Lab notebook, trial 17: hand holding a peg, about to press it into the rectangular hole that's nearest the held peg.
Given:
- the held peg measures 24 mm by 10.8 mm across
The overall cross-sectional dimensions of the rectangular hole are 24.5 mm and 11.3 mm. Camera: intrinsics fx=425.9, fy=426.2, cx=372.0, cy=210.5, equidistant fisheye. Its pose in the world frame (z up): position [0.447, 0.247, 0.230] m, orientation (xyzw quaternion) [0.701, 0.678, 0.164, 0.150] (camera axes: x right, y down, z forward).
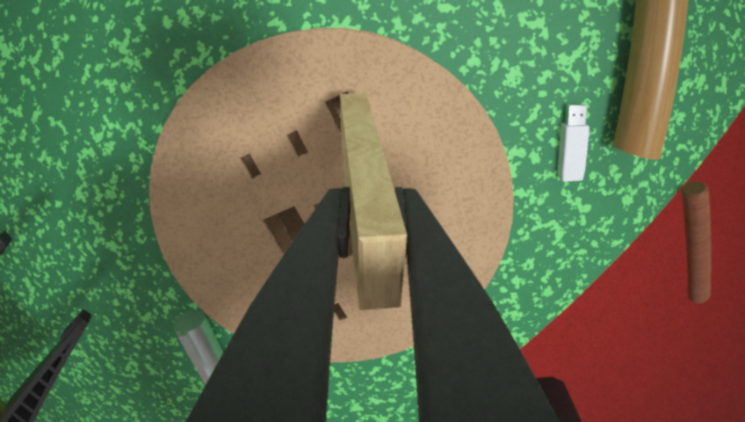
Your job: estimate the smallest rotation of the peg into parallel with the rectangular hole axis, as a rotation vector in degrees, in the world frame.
[5, -10, 0]
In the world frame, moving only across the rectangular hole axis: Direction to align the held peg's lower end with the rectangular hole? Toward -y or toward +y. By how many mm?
-y, 3.0 mm
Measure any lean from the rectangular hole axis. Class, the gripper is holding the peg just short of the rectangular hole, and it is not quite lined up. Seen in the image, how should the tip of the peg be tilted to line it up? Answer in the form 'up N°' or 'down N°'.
down 9°
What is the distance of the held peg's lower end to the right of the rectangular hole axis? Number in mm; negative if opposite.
2.9
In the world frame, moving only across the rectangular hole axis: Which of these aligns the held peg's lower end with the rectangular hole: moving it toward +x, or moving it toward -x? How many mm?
+x, 3.5 mm
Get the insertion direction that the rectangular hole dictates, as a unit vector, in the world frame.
[0.00, 0.00, -1.00]
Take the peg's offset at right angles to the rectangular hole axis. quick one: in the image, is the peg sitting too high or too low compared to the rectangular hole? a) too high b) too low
a
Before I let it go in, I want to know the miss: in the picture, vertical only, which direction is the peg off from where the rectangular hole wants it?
Up
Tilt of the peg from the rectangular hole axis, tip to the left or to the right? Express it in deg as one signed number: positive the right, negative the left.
-5
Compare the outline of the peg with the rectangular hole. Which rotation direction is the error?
Clockwise
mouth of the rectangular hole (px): (347, 120)
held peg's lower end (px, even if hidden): (353, 119)
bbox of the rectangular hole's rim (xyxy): [324, 91, 369, 148]
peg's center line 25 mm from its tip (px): (357, 145)
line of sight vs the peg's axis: 23°
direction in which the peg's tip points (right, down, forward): [-0.11, -0.57, 0.81]
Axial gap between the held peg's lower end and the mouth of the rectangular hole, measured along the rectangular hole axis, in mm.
Hard to tell from nearly end-on: probably 0 to 18 mm. A side view would help.
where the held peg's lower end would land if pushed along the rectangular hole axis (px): (353, 113)
